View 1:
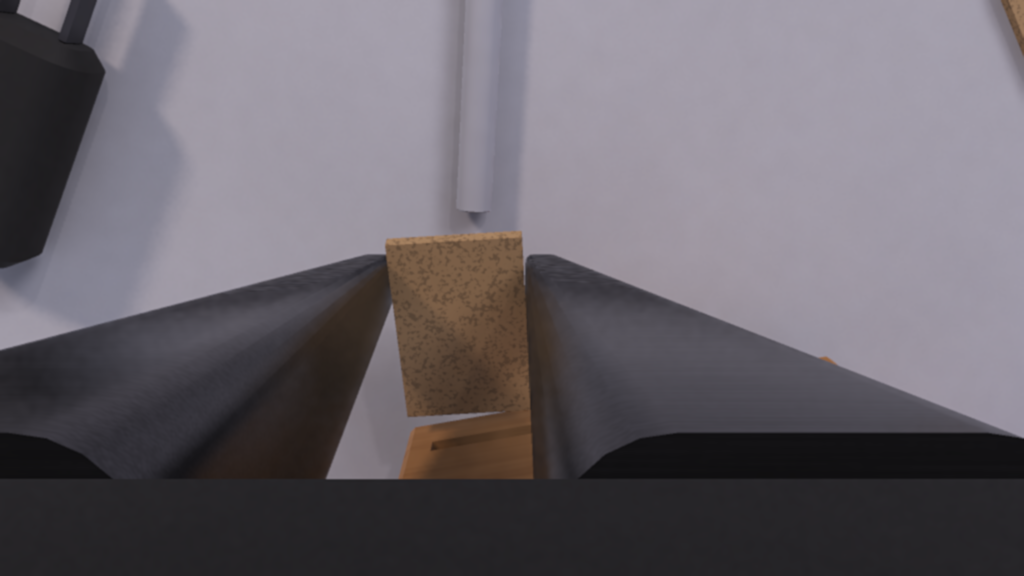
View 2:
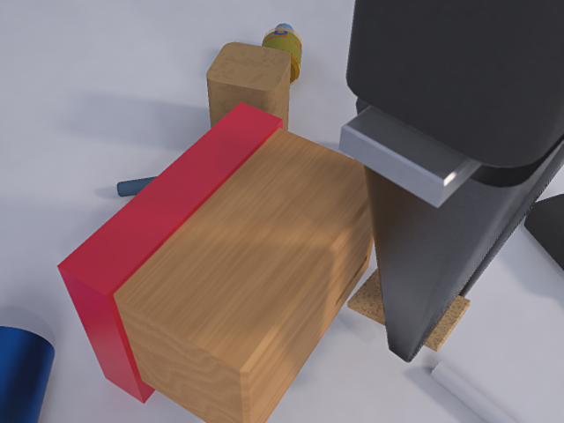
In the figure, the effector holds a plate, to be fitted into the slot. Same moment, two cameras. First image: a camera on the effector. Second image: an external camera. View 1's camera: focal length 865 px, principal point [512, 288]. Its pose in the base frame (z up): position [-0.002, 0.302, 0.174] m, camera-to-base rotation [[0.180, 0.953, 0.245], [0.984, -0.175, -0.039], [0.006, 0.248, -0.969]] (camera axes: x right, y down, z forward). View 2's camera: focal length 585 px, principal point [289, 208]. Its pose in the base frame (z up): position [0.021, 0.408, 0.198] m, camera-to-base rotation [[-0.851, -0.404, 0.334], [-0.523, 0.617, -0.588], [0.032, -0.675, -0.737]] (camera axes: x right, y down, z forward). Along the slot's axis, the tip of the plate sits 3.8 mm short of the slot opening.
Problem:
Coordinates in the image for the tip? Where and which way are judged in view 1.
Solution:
[469, 410]
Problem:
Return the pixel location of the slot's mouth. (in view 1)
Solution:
[496, 435]
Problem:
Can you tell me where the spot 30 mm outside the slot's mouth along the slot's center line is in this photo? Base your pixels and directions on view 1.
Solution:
[465, 279]
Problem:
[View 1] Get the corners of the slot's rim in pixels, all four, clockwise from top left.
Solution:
[432, 441], [562, 419], [563, 428], [430, 450]
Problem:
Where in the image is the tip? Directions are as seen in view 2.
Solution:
[365, 284]
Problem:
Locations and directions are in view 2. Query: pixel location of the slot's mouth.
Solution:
[351, 280]
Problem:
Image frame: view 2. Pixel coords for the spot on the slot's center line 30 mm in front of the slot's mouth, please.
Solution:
[429, 319]
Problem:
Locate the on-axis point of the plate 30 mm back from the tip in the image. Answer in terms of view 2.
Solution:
[438, 318]
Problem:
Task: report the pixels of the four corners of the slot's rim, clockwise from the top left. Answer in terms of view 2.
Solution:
[367, 254], [366, 260], [334, 308], [335, 301]
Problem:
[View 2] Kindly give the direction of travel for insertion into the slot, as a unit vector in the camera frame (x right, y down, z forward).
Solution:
[-0.85, -0.40, 0.33]
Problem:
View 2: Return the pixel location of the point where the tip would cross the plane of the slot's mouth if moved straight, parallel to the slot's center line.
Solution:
[355, 279]
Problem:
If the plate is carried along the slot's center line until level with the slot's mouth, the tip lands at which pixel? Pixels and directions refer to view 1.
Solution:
[473, 428]
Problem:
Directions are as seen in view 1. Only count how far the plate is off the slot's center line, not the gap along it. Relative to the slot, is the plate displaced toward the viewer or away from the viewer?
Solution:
Away from the viewer
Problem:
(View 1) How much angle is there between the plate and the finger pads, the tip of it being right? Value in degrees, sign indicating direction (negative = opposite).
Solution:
+3.0
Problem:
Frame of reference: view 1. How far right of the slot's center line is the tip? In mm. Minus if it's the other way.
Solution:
-4
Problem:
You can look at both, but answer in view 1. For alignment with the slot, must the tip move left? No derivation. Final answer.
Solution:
No
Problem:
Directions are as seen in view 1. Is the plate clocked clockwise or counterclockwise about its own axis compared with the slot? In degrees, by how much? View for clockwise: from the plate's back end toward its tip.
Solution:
Clockwise, 0.4°
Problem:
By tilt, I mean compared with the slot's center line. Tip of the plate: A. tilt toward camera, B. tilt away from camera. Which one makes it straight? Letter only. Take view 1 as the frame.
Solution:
A
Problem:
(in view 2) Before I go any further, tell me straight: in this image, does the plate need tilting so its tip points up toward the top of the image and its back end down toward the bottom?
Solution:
Yes
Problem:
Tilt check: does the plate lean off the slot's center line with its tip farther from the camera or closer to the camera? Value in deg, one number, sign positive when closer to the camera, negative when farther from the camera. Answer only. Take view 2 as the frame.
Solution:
-14.5
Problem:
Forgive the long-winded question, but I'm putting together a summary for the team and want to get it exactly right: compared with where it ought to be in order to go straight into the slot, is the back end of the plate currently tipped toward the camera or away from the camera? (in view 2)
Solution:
Toward
